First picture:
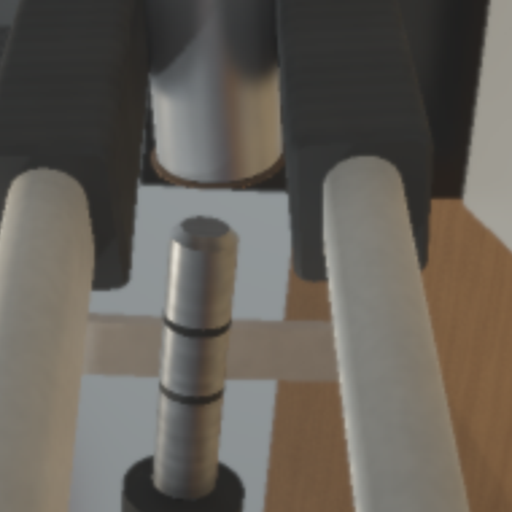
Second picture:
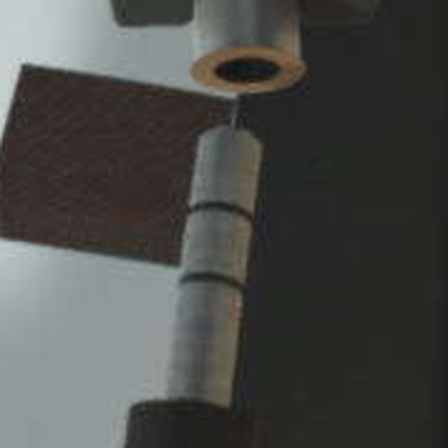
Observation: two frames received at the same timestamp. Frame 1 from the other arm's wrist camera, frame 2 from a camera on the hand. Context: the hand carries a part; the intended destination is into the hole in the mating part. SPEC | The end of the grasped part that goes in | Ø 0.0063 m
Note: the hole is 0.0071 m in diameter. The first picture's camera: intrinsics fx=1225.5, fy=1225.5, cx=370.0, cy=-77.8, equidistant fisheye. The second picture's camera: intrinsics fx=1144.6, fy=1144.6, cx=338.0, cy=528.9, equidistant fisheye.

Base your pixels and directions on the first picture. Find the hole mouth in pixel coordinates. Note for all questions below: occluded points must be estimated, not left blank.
(219, 153)
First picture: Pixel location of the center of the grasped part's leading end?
(205, 226)
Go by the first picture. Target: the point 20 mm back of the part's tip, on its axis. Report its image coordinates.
(189, 408)
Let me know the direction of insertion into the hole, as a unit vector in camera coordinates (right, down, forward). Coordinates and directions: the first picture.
[-0.01, -0.94, -0.33]
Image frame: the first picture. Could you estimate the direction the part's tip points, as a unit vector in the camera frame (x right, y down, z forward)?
[0.13, -0.97, -0.19]
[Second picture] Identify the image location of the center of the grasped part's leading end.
(231, 136)
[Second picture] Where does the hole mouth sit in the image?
(247, 70)
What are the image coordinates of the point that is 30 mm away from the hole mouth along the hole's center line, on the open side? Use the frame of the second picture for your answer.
(255, 350)
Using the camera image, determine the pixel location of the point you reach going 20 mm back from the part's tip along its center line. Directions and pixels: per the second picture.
(206, 317)
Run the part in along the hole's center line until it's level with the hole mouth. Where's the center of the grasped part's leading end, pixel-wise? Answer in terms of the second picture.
(230, 70)
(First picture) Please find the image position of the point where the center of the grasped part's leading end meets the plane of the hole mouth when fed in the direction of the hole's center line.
(199, 155)
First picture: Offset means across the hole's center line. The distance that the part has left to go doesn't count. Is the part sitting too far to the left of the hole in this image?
Yes
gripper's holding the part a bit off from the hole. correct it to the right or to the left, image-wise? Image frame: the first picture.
to the right
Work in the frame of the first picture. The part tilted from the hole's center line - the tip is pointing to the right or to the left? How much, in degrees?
8.9° right
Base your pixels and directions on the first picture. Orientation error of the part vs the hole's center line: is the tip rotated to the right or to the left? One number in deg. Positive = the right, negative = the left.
8.9
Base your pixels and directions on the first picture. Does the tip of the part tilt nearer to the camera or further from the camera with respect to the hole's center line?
further
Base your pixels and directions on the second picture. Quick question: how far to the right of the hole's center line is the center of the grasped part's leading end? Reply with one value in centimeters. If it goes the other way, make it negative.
-0.18
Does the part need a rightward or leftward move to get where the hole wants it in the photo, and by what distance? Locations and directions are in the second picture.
Rightward, 1.8 mm
